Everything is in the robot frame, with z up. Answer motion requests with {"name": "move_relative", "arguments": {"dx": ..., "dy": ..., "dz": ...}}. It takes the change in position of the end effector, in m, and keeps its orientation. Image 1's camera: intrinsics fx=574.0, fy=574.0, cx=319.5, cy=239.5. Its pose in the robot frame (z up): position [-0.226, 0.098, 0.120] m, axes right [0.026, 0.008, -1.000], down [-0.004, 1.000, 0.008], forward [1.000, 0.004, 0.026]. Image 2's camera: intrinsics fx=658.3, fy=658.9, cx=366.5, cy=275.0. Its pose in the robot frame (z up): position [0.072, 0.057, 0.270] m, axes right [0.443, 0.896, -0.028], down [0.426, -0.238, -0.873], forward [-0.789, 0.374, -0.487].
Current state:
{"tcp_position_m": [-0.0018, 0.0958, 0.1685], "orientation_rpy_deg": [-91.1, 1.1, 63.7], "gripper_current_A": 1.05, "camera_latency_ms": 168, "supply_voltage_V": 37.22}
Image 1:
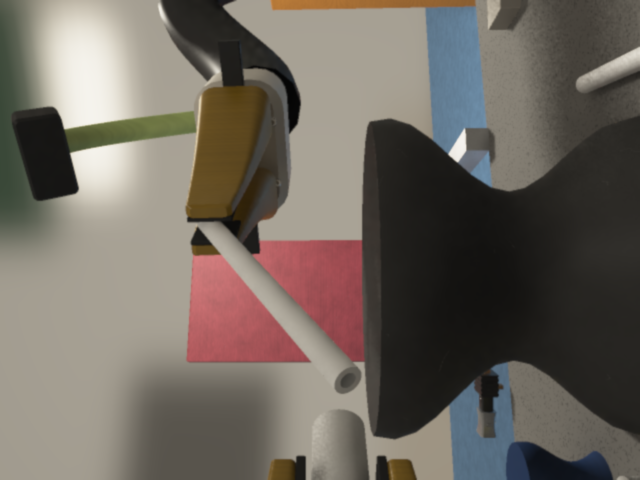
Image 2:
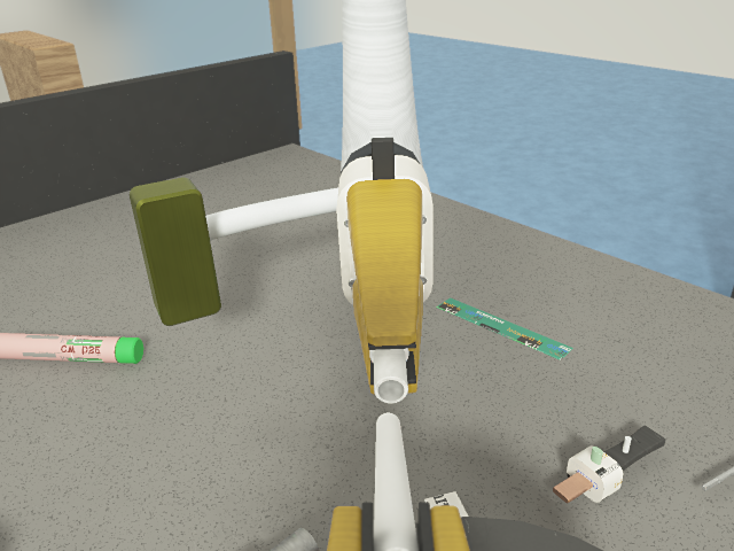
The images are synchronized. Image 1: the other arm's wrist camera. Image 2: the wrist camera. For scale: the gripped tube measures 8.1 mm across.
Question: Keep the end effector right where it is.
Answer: {"name": "move_relative", "arguments": {"dx": 0.0000, "dy": 0.0000, "dz": 0.0000}}
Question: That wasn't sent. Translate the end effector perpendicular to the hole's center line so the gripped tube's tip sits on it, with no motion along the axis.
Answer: {"name": "move_relative", "arguments": {"dx": 0.0006, "dy": 0.0013, "dz": 0.0029}}
